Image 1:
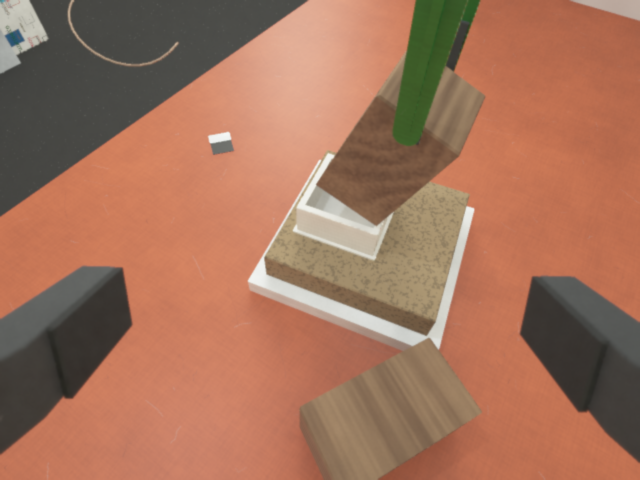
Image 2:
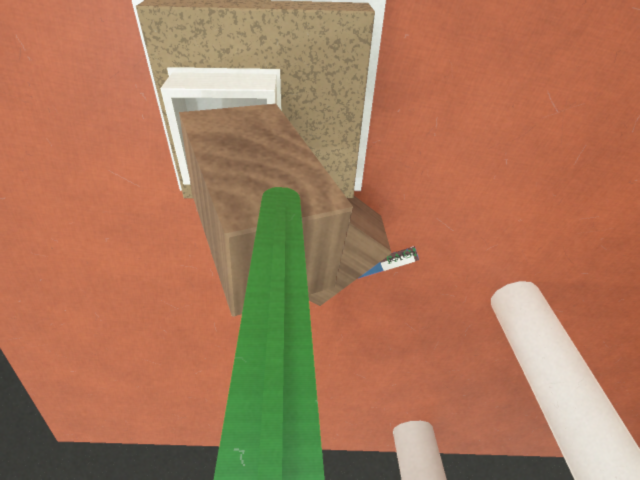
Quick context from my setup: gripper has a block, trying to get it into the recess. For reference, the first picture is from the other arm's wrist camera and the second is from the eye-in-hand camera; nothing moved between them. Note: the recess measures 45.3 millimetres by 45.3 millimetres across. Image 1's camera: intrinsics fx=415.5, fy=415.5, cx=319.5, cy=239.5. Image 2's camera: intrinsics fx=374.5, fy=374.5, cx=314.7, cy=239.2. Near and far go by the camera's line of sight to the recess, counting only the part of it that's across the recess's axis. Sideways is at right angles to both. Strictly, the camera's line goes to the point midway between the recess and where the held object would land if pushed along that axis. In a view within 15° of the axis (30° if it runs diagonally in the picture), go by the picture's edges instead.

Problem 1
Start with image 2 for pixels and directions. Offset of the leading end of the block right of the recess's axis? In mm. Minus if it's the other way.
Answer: 4

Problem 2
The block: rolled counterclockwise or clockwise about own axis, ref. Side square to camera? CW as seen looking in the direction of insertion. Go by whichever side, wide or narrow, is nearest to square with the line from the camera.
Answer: Clockwise

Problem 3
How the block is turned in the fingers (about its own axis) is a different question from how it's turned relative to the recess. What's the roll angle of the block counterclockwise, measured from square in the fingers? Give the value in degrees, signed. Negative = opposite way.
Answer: 1

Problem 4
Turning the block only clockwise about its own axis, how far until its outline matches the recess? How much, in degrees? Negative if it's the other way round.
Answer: -4

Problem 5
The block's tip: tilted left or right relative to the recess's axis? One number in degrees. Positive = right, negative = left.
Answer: -22

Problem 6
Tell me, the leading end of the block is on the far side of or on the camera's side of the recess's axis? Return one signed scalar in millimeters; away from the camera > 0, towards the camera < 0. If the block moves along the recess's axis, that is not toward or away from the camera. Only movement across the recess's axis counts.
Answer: -3

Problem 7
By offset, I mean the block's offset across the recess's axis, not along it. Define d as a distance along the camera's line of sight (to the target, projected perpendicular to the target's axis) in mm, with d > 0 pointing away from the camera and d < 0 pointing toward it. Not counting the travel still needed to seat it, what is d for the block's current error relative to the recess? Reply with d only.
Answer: -3
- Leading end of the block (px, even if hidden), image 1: [360, 181]
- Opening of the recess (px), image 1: [351, 191]
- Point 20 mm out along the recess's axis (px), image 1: [354, 169]
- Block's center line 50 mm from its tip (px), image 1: [401, 134]
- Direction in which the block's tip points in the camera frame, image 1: [-0.34, 0.36, 0.87]
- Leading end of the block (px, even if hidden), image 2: [231, 149]
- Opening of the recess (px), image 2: [225, 141]
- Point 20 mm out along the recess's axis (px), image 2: [219, 161]
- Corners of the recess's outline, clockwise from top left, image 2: [170, 97], [266, 98], [271, 178], [189, 178]
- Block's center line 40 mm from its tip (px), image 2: [255, 198]
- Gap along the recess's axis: 10 mm
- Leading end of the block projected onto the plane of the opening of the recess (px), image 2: [234, 139]
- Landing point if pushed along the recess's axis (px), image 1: [358, 192]

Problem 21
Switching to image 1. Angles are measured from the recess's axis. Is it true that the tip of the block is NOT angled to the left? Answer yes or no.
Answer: no

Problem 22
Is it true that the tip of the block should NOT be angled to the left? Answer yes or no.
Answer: yes
